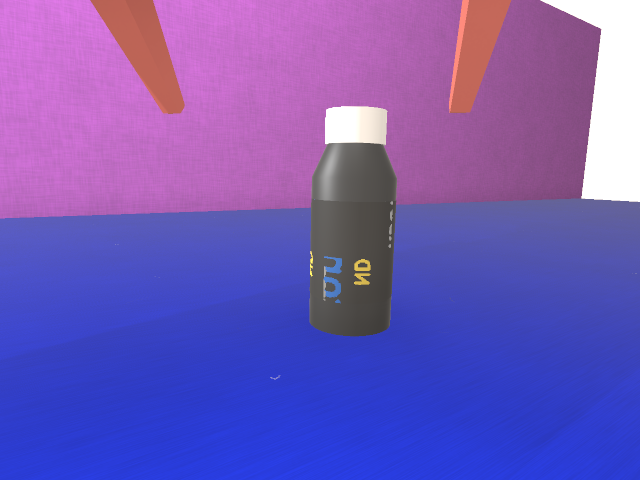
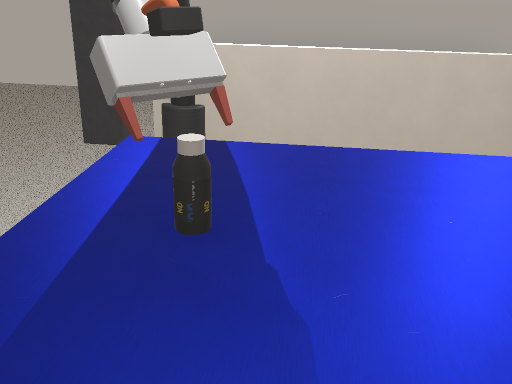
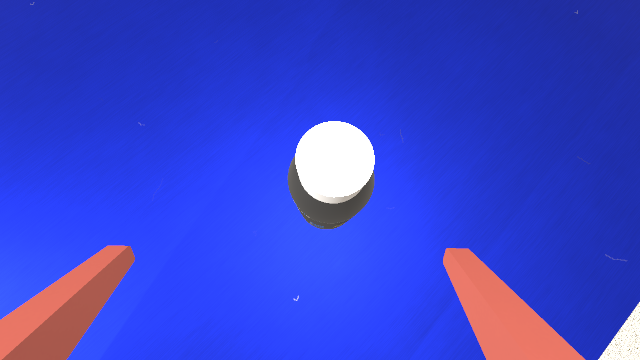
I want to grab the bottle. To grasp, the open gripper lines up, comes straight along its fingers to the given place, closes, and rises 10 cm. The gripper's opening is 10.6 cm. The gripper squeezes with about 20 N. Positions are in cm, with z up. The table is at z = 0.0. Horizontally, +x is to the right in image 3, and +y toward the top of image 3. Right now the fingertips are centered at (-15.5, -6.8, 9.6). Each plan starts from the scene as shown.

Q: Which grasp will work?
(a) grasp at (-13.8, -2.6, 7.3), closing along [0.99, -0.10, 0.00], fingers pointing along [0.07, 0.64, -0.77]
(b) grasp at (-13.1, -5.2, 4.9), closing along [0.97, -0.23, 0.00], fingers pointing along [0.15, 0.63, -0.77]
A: (a)

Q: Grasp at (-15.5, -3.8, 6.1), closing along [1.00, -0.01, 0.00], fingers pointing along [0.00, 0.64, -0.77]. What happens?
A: It's held firmly, and lifts cleanly.

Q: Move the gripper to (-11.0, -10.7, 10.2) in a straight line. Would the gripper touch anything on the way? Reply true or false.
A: false

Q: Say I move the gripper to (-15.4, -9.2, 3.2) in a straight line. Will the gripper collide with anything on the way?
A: No.

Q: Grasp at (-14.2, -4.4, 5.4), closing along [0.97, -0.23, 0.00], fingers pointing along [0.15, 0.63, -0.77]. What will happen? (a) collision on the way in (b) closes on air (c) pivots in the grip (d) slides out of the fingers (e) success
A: e

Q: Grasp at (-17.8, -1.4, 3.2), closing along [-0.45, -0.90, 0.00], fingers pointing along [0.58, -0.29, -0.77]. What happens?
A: The fingers miss it, and close on air.
